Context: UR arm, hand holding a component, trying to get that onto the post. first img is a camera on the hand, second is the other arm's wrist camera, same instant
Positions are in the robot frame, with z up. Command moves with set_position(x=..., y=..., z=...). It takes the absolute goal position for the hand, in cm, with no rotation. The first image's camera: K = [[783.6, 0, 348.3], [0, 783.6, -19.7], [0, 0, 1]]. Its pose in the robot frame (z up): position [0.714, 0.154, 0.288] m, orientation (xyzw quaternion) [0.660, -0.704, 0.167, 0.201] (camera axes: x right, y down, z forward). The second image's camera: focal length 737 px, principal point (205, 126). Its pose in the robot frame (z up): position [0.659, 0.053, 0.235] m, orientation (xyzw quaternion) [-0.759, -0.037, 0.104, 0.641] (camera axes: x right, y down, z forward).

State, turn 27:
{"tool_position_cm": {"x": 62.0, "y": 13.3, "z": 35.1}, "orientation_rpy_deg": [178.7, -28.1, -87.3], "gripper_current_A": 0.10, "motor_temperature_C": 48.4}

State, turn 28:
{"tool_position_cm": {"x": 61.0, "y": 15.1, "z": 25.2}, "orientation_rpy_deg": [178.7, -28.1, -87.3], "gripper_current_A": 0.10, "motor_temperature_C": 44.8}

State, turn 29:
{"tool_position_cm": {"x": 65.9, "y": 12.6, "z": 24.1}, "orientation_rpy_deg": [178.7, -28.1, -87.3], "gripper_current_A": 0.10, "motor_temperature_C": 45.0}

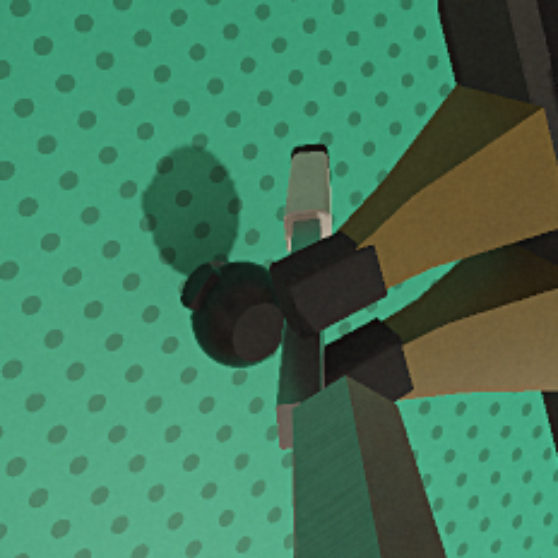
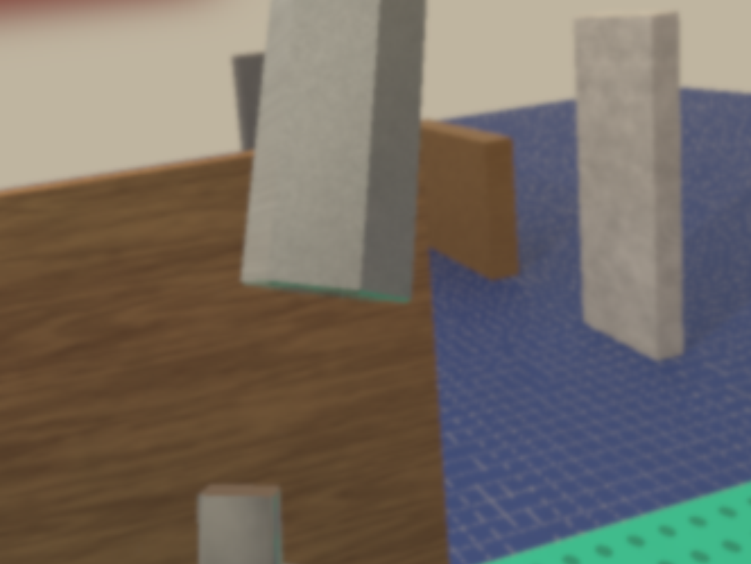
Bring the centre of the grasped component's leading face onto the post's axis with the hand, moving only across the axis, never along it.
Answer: set_position(x=65.1, y=13.1, z=23.8)
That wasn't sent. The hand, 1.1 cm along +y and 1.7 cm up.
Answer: set_position(x=65.9, y=13.7, z=25.8)
